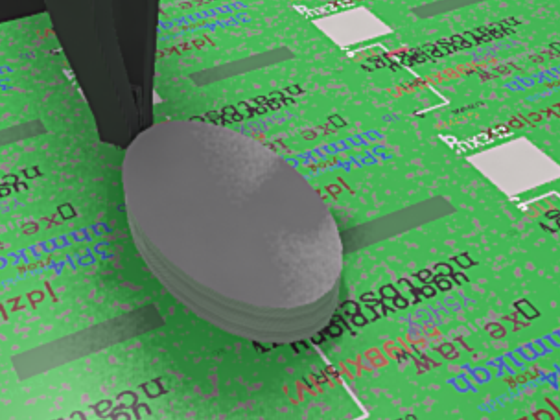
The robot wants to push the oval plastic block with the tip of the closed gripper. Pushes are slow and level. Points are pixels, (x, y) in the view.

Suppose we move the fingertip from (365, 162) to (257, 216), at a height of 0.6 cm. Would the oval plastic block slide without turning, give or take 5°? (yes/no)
yes
